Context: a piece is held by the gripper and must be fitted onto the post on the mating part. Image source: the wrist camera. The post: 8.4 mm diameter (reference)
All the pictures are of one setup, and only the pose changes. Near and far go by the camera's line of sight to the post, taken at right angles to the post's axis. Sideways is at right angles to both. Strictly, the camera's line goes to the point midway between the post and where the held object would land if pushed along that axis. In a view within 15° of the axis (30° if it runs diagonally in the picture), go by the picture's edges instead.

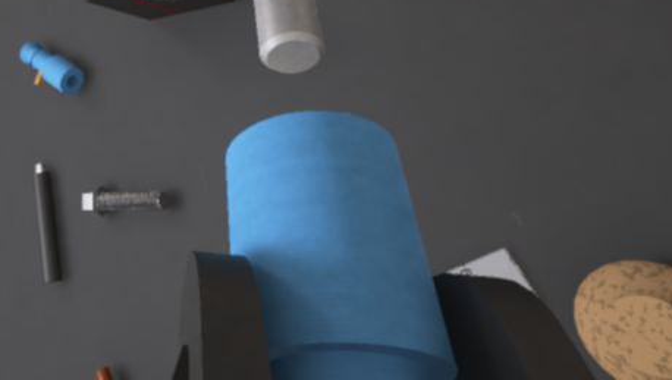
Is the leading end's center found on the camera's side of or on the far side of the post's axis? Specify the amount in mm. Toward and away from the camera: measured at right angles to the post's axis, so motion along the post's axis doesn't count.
0 mm

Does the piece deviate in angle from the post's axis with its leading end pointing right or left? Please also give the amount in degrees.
0 degrees

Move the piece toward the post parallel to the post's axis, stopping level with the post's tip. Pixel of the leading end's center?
(292, 57)

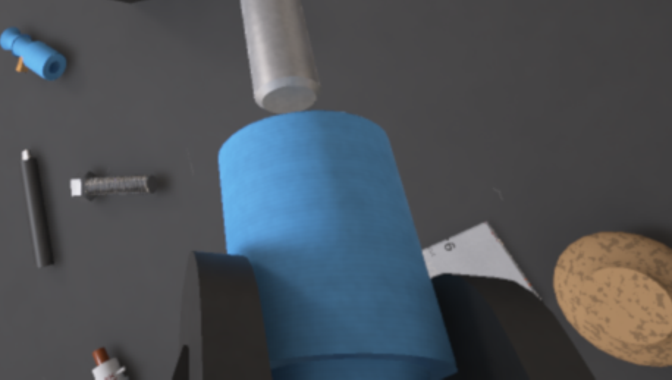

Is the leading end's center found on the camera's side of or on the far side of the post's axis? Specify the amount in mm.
Camera's side, 3 mm

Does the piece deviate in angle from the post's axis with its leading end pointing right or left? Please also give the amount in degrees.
0 degrees

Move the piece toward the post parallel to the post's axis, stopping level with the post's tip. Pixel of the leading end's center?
(288, 85)

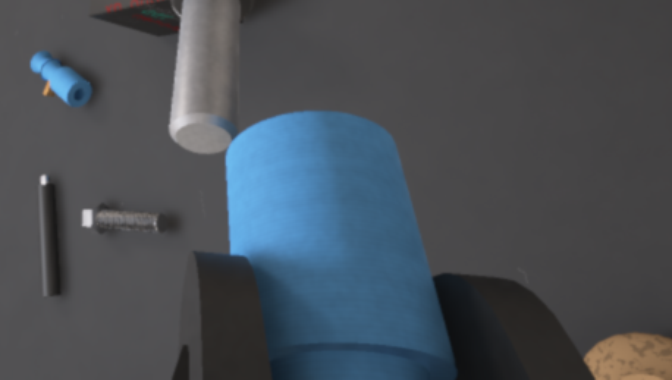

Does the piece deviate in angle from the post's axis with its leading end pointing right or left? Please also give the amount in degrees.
Left, 4 degrees

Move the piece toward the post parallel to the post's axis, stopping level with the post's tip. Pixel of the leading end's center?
(307, 144)

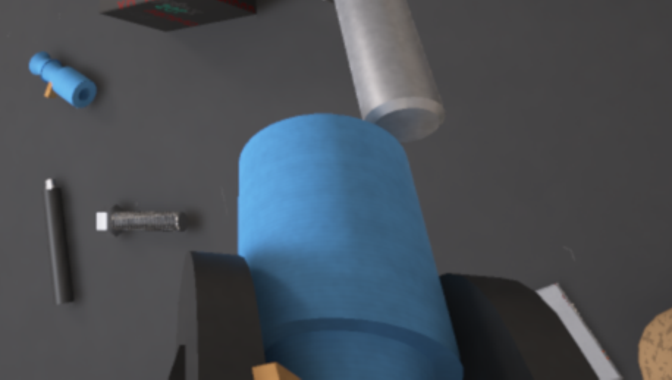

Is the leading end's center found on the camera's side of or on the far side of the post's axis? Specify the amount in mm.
Far side, 4 mm

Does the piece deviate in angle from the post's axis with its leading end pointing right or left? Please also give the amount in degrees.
Right, 1 degree

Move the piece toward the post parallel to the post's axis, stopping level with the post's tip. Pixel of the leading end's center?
(318, 155)

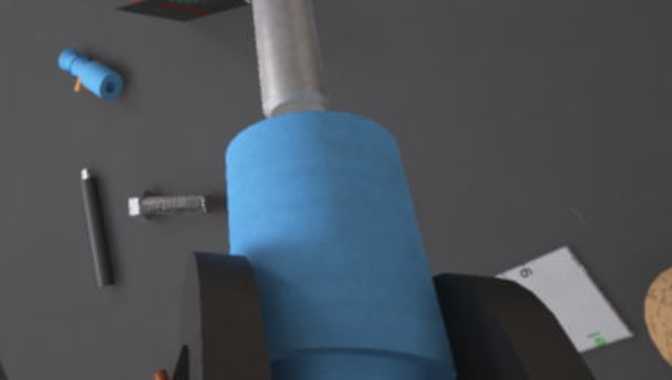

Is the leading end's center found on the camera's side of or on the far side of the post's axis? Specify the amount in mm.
Camera's side, 4 mm

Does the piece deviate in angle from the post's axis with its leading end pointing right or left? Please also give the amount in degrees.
0 degrees

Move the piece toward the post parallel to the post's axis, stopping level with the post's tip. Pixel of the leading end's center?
(299, 95)

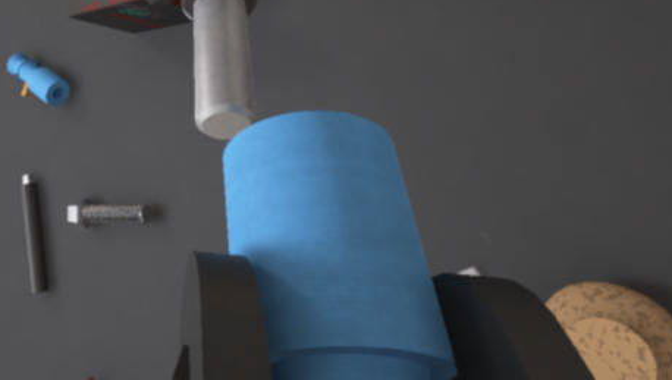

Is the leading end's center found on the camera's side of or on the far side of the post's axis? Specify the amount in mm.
Camera's side, 7 mm

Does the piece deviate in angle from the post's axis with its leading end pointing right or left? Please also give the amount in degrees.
Left, 1 degree

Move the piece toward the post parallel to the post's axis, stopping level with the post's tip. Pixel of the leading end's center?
(295, 89)

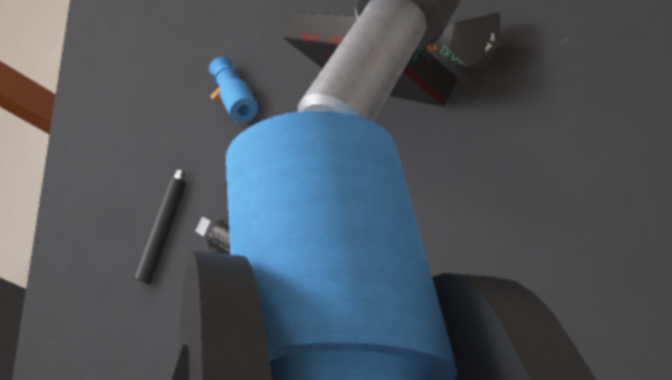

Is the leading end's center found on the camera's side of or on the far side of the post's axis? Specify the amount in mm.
0 mm

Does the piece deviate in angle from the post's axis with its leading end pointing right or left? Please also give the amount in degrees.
Left, 33 degrees

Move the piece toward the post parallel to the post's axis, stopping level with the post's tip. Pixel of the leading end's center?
(327, 125)

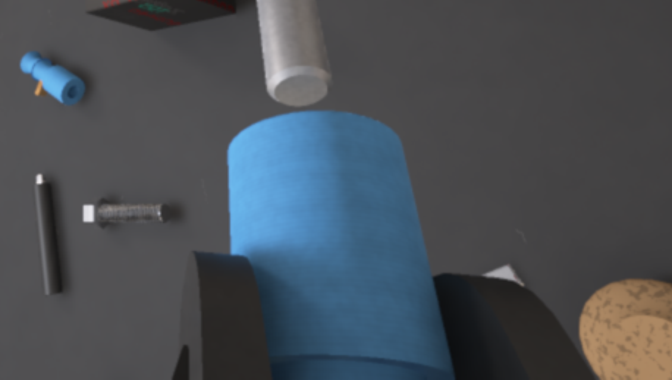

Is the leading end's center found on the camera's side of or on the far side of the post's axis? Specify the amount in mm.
Camera's side, 4 mm

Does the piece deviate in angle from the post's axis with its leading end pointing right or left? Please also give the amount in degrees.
Right, 2 degrees

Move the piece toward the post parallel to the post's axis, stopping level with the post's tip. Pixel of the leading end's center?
(298, 73)
